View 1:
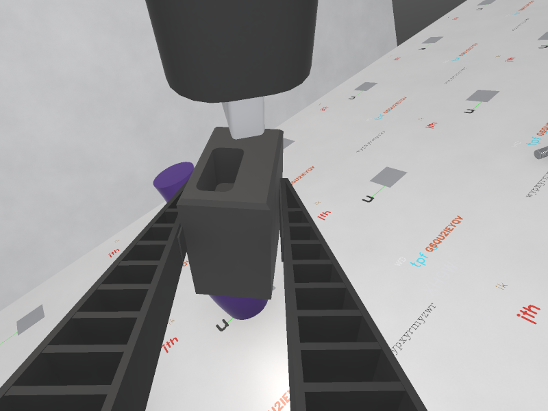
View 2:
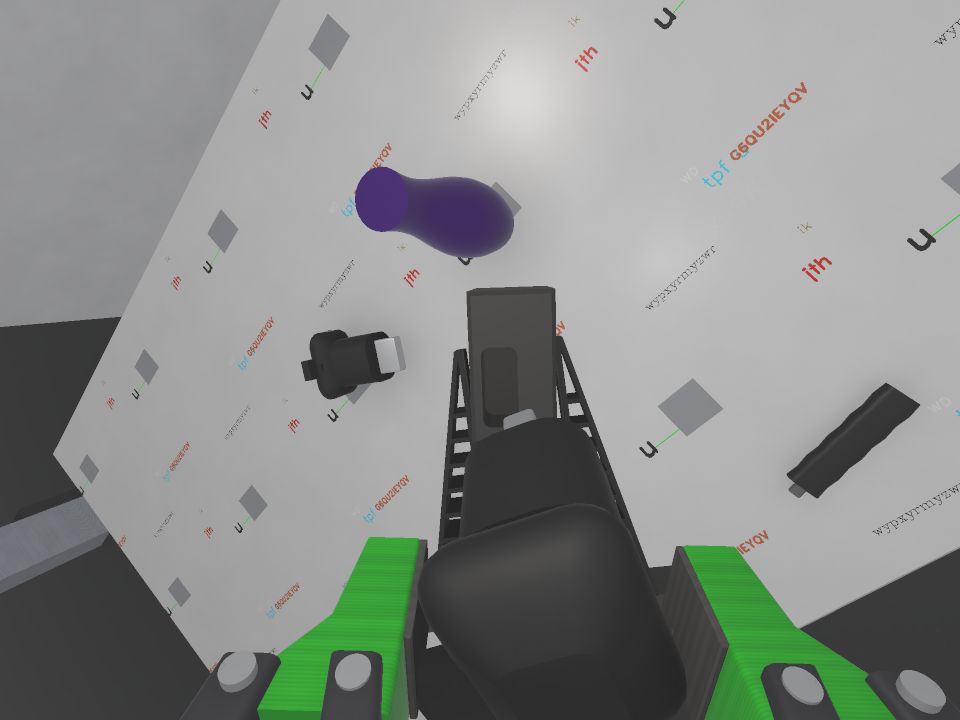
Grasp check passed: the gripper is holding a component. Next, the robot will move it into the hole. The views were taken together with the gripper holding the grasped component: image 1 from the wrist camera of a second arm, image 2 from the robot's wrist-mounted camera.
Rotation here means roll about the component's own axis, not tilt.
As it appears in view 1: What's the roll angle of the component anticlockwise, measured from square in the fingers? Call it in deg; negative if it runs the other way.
24
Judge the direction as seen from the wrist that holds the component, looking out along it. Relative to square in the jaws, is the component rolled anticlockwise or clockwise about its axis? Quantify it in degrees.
24° anticlockwise
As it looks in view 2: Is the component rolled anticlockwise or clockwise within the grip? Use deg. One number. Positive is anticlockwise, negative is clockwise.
24
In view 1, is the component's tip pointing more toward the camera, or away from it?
Away
